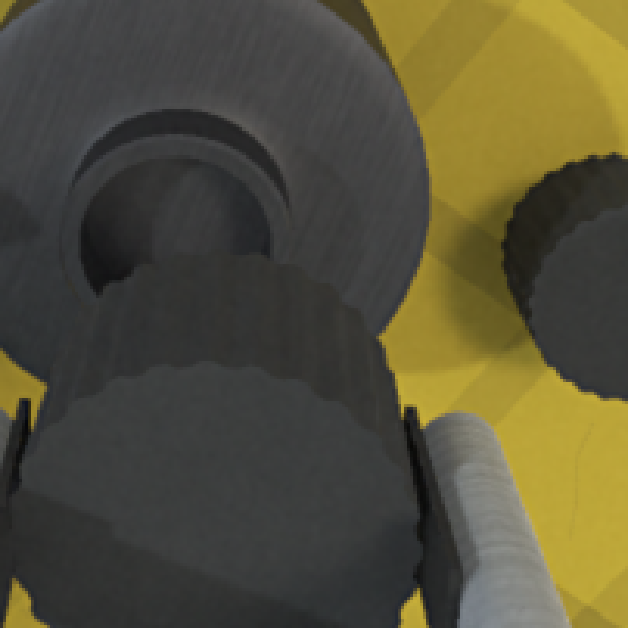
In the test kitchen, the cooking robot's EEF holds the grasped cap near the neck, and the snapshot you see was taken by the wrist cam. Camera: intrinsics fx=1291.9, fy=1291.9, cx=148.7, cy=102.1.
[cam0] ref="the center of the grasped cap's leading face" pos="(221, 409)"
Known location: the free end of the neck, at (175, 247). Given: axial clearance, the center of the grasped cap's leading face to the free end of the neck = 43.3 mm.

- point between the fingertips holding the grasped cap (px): (215, 449)
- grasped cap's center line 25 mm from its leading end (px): (212, 540)
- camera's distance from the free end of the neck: 19.7 cm
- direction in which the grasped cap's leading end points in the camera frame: [0.09, -0.30, 0.95]
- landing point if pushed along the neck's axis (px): (222, 257)
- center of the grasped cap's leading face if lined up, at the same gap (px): (162, 396)

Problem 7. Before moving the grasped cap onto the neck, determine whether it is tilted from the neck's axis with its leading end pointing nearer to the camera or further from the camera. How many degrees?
0 degrees

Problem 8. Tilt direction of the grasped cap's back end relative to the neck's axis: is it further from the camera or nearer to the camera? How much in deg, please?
0 degrees

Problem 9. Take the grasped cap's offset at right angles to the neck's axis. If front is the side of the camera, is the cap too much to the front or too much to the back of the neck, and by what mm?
Too much to the back, 1 mm.
